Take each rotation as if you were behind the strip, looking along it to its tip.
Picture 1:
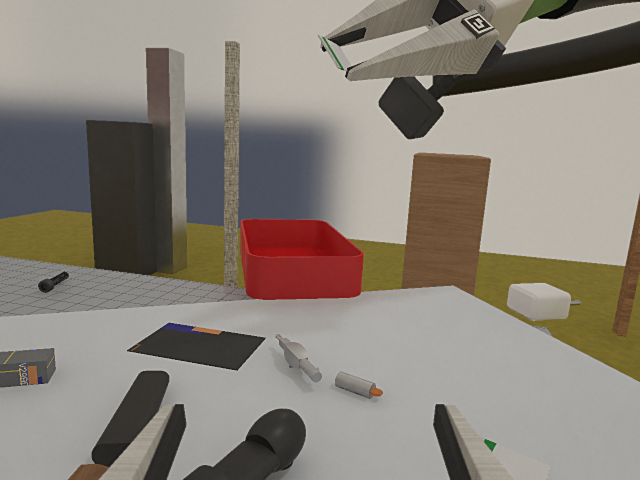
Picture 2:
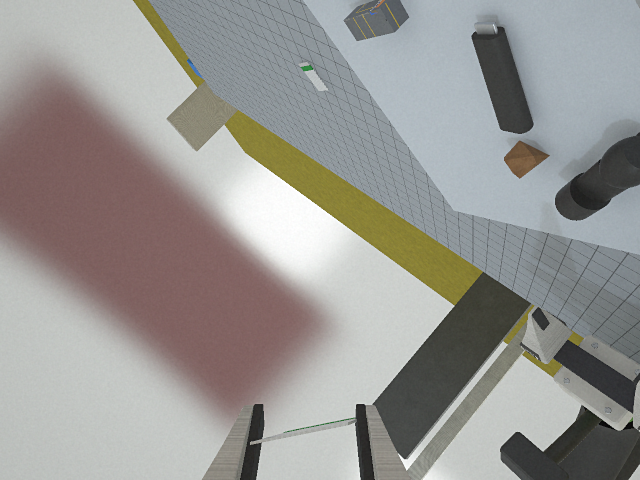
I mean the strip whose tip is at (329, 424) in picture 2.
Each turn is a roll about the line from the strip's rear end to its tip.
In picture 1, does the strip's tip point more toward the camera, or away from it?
toward
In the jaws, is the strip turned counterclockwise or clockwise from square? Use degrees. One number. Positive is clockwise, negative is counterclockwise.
-11
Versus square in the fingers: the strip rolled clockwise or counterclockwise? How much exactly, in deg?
counterclockwise, 11°
